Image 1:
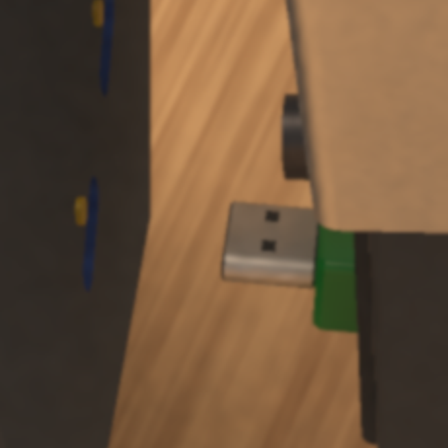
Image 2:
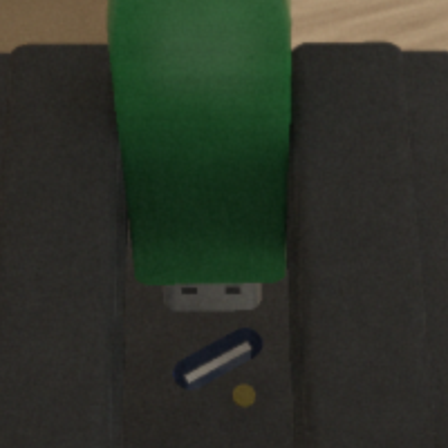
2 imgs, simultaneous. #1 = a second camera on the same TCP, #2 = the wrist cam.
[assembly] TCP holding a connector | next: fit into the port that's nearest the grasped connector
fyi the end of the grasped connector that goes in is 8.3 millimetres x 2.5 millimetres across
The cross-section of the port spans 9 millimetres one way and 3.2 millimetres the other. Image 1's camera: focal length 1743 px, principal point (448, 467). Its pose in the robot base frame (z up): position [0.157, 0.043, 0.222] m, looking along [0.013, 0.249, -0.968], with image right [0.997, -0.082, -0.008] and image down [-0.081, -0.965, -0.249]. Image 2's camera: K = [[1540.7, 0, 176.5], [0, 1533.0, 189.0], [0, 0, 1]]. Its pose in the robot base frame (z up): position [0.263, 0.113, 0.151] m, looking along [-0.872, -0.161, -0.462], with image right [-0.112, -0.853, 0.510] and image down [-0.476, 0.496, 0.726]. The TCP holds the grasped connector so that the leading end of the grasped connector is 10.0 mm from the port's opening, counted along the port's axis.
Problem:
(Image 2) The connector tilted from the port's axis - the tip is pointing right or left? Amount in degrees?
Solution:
right, 1 deg
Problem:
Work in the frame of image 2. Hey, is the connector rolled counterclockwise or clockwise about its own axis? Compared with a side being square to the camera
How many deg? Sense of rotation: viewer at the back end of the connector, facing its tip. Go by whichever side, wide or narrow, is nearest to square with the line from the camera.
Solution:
clockwise, 2 deg
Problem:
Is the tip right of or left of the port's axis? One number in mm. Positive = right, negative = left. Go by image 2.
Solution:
-0.5
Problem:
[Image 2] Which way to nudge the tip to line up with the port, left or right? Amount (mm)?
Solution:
right, 0.5 mm
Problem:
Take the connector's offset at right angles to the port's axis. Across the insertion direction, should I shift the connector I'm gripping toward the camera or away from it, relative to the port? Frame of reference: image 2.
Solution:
I should shift it toward the camera.
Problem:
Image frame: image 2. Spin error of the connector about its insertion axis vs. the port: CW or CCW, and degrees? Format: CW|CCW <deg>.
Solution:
CW 31
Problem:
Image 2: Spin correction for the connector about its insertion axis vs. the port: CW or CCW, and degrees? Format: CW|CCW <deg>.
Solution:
CCW 31
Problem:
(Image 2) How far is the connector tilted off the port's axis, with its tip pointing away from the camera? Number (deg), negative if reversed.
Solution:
-6
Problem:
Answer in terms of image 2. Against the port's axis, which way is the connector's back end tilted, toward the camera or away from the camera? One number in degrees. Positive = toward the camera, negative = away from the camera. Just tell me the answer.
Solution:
-6
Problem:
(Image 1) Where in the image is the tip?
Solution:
(225, 240)
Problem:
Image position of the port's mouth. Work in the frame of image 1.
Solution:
(91, 233)
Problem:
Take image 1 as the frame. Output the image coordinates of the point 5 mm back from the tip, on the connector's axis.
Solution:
(292, 246)
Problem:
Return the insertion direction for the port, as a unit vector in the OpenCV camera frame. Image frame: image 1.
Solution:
[-1.00, -0.02, 0.01]
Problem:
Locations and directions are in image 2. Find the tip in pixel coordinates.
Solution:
(212, 300)
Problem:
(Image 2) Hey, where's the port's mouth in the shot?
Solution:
(218, 358)
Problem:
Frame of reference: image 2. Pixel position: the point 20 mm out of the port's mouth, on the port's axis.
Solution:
(219, 250)
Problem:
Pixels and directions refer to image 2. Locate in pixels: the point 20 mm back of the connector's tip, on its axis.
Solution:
(205, 153)
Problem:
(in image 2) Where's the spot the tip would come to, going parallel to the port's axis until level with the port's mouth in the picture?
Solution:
(212, 351)
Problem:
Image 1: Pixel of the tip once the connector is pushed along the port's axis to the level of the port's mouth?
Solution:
(93, 237)
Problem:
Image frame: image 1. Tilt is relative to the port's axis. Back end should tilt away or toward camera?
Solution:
toward
